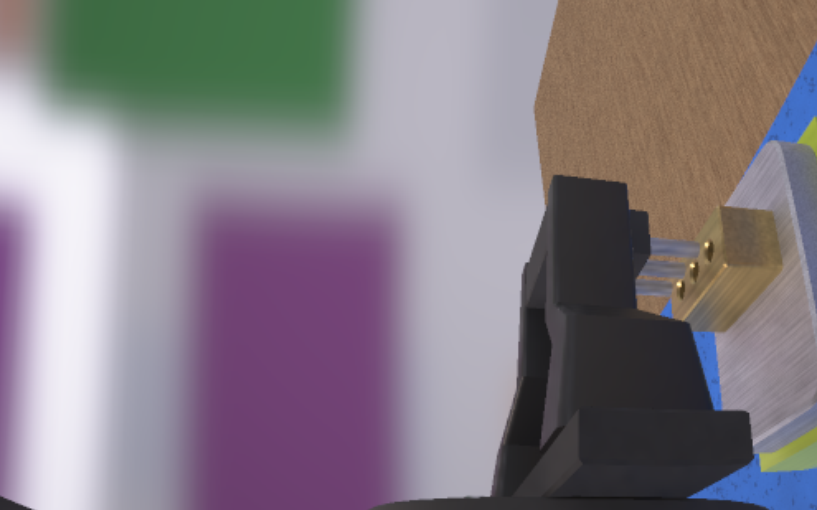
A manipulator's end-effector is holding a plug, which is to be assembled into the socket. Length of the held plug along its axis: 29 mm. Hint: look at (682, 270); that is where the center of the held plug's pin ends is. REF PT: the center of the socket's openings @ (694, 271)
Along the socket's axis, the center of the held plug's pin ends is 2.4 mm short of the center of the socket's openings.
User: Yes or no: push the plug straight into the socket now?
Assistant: Yes. It's lined up and straight, so slide it straight in.
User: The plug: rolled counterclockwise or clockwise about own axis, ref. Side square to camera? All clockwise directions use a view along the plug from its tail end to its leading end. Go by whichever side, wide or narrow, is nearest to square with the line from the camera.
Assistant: Counterclockwise
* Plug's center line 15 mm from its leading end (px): (607, 264)
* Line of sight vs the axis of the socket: 70 degrees
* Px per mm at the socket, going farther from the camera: 1.8
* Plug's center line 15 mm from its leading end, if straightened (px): (607, 264)
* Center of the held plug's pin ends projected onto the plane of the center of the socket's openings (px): (694, 271)
